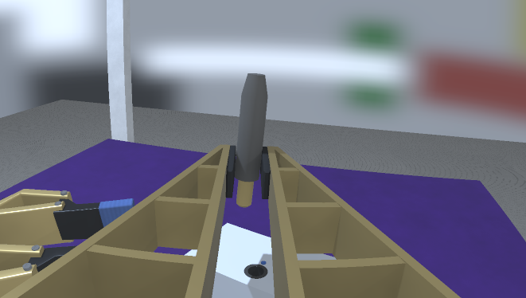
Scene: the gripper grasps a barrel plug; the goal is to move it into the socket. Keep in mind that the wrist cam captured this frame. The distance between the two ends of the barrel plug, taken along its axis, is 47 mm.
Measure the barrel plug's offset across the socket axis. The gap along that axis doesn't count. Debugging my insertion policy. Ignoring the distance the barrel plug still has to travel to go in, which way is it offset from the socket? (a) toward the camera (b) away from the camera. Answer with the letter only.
b

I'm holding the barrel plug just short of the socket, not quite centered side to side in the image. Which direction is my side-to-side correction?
Rightward.

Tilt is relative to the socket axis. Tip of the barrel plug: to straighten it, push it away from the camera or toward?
Away

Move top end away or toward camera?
toward

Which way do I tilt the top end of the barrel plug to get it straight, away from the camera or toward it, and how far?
Toward the camera, 2 degrees

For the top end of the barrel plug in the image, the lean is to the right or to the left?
right

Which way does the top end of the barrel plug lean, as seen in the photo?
Right

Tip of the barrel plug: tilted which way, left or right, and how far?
3° to the left
